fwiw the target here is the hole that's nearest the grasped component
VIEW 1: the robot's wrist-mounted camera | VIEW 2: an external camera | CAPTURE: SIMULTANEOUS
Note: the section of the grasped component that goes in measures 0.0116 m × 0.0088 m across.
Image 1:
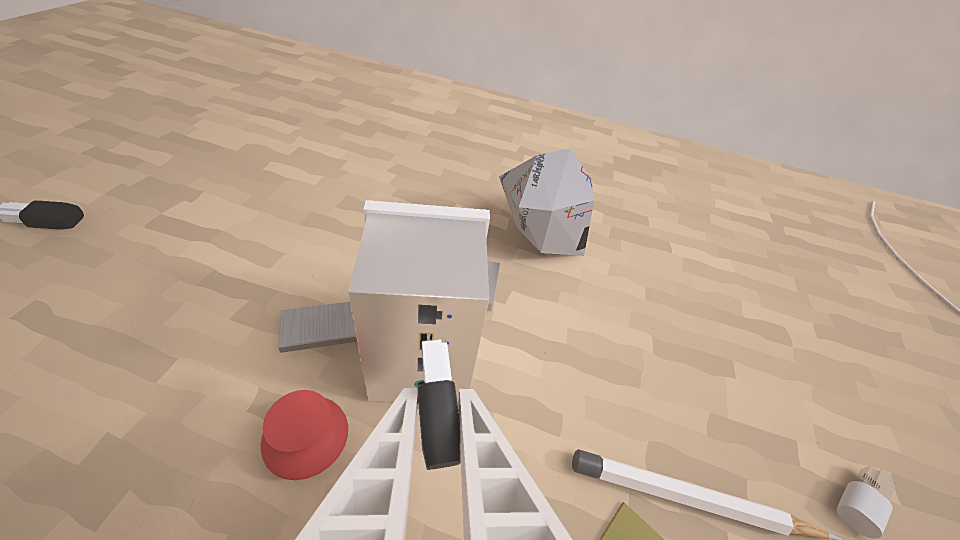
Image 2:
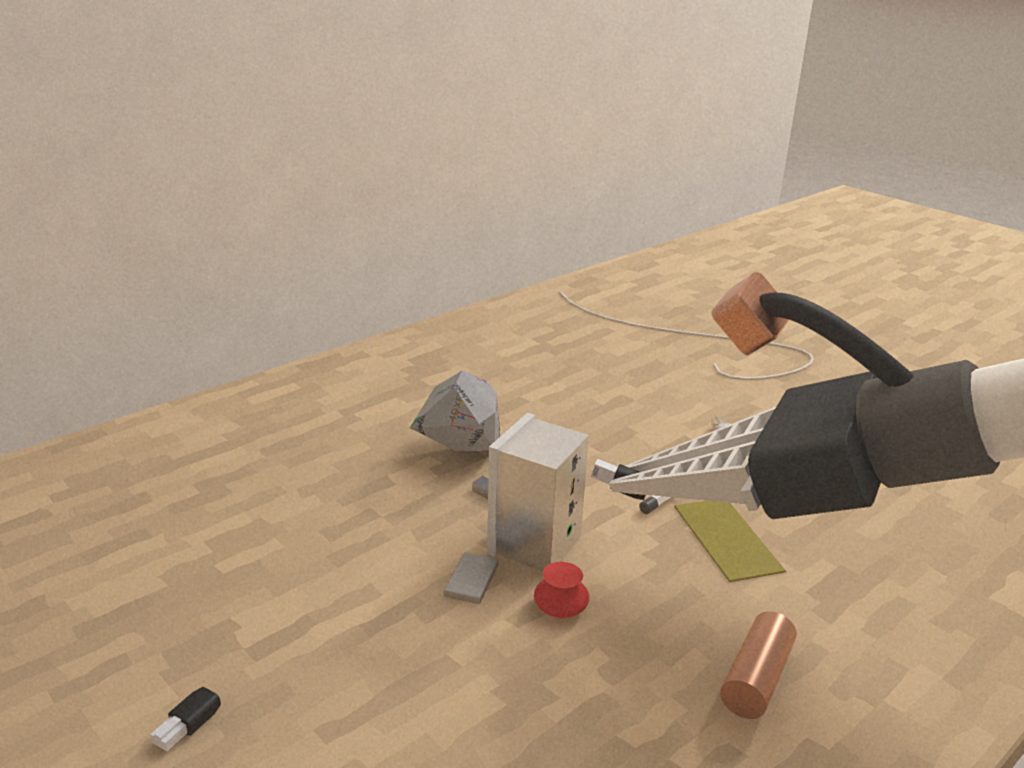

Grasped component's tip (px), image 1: (431, 346)
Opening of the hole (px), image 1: (427, 314)
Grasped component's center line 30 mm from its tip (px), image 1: (440, 434)
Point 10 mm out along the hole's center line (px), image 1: (425, 336)
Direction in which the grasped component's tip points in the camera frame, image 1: [-0.16, -0.86, 0.49]
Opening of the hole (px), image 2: (574, 463)
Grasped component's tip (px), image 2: (593, 467)
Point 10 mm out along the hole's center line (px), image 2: (587, 467)
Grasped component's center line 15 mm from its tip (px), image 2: (614, 476)
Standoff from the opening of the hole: 13.8 mm
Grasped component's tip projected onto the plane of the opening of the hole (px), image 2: (575, 462)
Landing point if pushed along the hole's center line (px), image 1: (433, 315)
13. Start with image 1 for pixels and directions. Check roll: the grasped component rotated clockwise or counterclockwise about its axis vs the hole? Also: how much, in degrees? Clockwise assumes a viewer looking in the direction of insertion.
Counterclockwise, 1 degree
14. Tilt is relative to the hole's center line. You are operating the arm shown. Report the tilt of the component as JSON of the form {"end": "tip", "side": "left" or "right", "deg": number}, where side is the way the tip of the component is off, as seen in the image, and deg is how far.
{"end": "tip", "side": "left", "deg": 9}
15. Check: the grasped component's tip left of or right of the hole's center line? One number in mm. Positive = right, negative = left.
+2.4
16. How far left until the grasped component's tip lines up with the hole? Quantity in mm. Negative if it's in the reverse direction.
+2.4
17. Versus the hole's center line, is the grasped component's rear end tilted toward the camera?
No
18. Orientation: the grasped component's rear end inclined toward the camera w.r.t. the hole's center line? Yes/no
No
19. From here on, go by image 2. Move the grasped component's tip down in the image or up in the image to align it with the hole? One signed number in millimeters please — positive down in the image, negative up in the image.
+1.4
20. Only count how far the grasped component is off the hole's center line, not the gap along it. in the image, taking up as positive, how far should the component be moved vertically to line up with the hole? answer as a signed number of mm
-1.4 mm
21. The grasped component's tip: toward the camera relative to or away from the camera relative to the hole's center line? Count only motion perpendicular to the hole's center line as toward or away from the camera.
Away
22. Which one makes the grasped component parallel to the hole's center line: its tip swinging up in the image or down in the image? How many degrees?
Down, 4 degrees
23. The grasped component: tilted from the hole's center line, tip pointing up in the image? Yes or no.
Yes
